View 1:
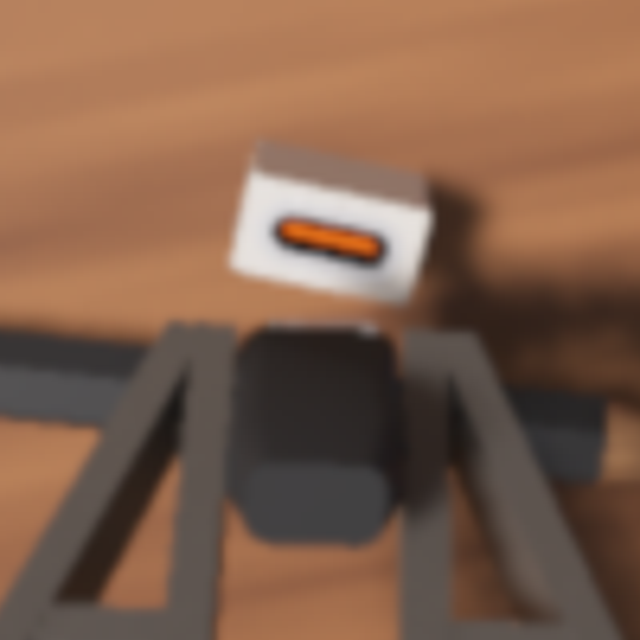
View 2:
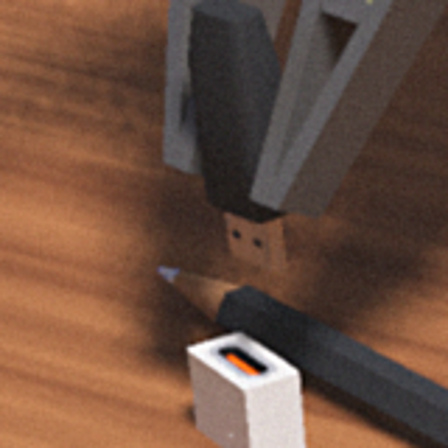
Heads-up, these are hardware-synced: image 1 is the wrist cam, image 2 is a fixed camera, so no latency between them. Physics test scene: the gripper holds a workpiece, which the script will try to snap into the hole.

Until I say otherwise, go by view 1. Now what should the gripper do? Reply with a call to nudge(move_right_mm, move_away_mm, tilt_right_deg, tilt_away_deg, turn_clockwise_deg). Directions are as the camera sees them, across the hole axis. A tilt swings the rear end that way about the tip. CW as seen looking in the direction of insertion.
nudge(0.6, -3.3, 0, 2, 10)
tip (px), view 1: (319, 338)
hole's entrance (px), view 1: (330, 241)
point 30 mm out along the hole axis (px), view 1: (326, 389)
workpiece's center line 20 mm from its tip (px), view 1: (316, 441)
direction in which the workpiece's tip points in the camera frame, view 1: [-0.02, -0.24, 0.97]
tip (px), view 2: (258, 261)
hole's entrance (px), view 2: (242, 360)
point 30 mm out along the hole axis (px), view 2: (218, 118)
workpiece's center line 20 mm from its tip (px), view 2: (238, 98)
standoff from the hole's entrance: 11.8 mm
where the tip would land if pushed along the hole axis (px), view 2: (267, 352)
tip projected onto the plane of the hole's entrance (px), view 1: (320, 284)
